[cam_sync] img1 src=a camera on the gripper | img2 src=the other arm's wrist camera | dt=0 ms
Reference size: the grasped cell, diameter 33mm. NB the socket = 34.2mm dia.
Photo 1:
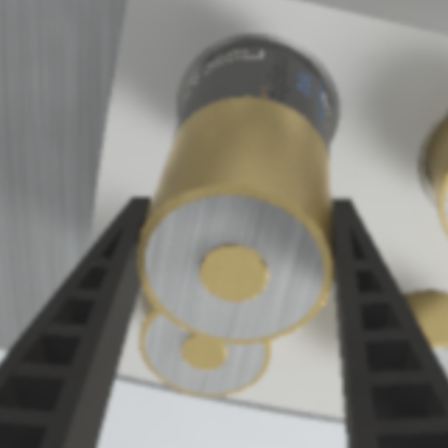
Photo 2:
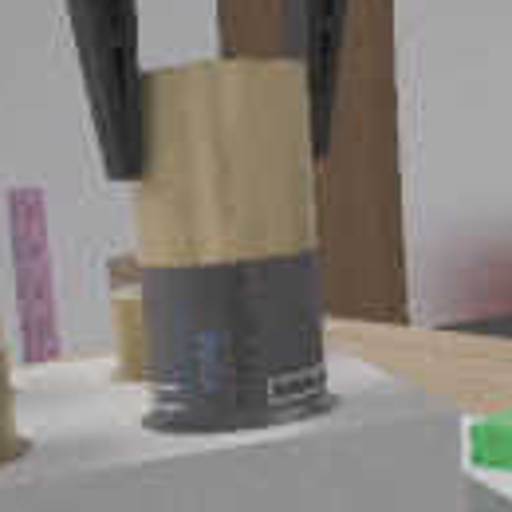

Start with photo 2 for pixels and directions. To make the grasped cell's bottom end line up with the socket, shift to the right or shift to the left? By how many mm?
0.0 mm
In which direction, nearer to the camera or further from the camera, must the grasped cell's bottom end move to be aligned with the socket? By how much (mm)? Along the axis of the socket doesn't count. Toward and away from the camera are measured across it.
0.0 mm
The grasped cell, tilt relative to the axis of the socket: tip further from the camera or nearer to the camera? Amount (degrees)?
0°
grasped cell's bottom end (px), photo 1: (257, 114)
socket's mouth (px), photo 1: (257, 110)
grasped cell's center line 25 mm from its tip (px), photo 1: (249, 167)
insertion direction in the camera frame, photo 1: [0.00, -0.33, 0.94]
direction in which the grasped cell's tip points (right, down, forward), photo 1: [0.00, -0.33, 0.94]
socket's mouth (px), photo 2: (241, 409)
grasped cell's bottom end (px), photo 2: (240, 398)
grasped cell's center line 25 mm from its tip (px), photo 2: (228, 264)
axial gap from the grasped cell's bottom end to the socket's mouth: 2.1 mm
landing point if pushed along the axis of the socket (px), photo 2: (241, 409)
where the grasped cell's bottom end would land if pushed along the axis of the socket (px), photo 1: (257, 110)
